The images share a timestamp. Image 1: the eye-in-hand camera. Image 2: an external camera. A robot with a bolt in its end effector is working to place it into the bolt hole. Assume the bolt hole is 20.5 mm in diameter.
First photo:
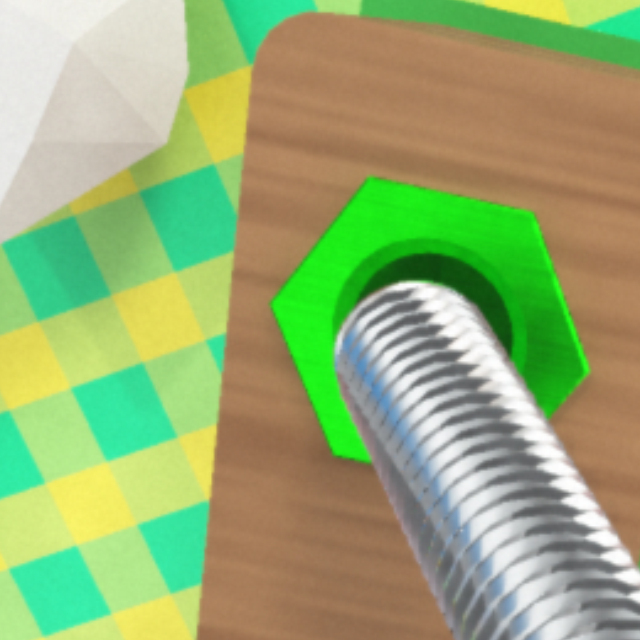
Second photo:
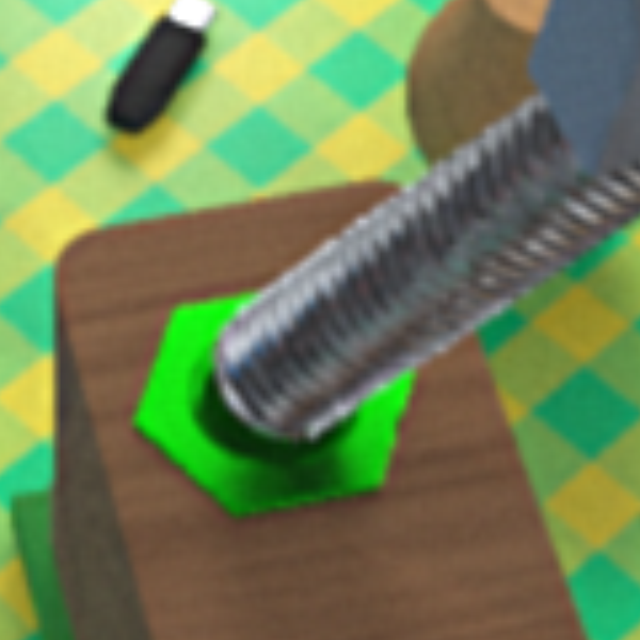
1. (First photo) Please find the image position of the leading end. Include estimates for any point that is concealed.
[411, 352]
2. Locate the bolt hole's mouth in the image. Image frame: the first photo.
[429, 338]
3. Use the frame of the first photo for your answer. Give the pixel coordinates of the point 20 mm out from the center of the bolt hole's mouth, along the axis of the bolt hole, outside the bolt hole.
[399, 366]
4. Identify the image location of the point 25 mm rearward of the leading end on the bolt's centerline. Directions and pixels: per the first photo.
[466, 456]
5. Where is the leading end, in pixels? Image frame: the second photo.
[271, 375]
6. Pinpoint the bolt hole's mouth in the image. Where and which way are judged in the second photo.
[274, 394]
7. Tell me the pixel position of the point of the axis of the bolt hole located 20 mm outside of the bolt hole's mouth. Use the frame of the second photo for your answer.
[283, 312]
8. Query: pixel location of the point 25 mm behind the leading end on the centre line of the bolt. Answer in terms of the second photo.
[375, 303]
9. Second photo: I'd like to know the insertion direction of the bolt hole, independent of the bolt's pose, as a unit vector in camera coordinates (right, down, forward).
[0.01, 0.55, 0.84]
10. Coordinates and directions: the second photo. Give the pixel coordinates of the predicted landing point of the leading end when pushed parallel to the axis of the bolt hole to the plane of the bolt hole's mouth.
[268, 401]
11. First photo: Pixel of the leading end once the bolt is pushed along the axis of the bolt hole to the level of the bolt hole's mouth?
[420, 343]
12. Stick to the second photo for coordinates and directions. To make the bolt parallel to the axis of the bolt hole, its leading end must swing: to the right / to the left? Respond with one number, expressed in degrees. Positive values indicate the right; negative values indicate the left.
29.7
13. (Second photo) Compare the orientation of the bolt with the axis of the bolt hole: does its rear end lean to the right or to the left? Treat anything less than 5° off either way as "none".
right
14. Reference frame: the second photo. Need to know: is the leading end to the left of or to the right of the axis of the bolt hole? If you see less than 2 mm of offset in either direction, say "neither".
neither
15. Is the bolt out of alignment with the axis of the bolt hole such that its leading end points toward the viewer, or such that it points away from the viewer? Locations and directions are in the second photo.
away
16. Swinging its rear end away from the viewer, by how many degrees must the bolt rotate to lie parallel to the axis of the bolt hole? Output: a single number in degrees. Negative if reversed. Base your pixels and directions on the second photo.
4.2
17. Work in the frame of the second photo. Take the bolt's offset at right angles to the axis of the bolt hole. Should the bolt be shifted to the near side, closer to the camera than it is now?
No
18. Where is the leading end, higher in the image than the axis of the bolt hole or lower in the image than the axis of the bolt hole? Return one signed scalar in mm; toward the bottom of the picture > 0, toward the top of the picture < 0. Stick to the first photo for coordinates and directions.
0.7
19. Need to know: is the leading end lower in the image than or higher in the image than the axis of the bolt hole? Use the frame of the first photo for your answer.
lower
